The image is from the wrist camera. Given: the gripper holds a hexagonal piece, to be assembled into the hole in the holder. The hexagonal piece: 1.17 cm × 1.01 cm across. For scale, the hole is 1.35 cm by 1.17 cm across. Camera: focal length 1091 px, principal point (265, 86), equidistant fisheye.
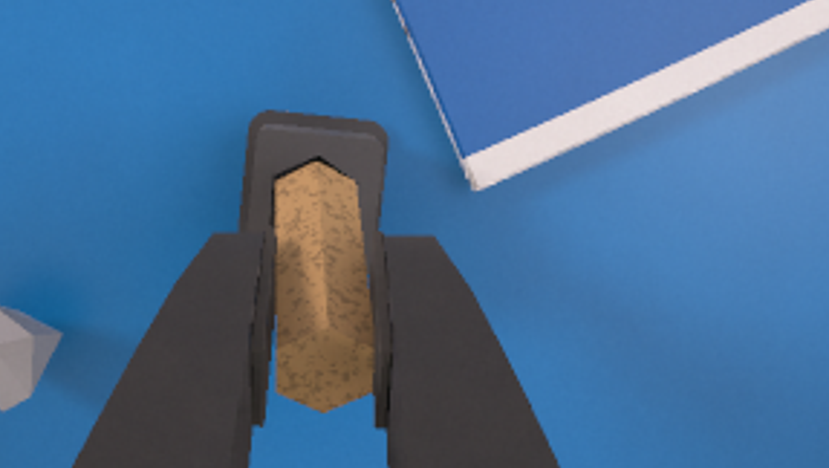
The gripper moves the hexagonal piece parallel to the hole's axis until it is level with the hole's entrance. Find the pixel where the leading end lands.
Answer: (314, 193)

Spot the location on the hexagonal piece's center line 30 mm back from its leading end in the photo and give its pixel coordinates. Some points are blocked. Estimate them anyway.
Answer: (323, 346)

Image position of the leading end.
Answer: (315, 200)

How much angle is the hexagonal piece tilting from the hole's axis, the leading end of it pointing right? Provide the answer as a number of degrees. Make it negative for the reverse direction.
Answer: -1.3

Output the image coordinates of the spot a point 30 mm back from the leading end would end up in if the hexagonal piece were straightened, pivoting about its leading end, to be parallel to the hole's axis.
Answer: (318, 233)

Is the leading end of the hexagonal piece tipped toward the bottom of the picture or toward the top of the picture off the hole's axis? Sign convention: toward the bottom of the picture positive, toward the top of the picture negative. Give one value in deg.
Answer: -24.7

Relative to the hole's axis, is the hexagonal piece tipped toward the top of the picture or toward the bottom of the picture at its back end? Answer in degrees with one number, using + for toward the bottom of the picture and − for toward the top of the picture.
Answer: 24.7

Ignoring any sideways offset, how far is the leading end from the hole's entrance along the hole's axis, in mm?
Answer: Can't tell exactly when looking along the axis: probably 0 to 16 mm. A look from the side would help.

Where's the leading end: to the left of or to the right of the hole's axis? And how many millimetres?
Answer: right, 0.1 mm

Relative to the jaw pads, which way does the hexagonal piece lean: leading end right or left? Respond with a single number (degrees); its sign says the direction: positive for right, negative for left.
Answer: -2.8

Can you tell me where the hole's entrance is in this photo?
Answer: (313, 204)
